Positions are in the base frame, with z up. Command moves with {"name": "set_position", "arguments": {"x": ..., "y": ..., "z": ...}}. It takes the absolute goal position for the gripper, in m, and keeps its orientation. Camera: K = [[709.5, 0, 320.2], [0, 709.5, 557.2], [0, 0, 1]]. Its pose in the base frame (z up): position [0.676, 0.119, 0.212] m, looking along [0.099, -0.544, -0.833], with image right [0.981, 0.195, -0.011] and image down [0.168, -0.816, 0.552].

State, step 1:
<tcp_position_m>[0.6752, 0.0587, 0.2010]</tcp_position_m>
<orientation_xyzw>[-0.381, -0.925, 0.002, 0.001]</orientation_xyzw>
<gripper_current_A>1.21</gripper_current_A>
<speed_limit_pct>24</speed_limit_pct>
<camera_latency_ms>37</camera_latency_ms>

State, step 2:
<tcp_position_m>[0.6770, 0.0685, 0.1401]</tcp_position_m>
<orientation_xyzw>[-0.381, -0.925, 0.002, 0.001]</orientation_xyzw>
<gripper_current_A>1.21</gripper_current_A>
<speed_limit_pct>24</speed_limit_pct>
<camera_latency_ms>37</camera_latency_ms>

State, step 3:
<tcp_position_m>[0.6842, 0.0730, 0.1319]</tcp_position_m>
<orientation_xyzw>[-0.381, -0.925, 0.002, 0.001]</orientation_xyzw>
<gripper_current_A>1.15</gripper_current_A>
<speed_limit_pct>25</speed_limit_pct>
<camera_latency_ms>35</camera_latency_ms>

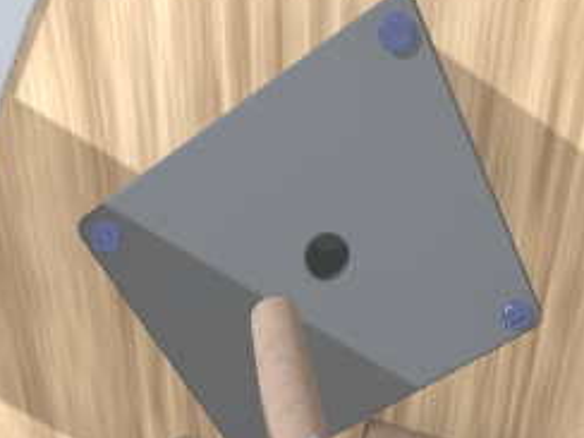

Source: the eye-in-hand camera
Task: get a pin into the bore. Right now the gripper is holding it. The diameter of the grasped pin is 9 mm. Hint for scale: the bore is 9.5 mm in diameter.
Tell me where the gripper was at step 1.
[0.6752, 0.0587, 0.2010]

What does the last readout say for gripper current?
1.15 A

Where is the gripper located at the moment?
[0.6842, 0.0730, 0.1319]

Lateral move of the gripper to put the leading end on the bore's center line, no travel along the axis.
{"name": "set_position", "arguments": {"x": 0.6927, "y": 0.0792, "z": 0.1319}}

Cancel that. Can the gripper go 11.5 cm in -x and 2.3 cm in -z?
{"name": "set_position", "arguments": {"x": 0.5692, "y": 0.0730, "z": 0.1089}}
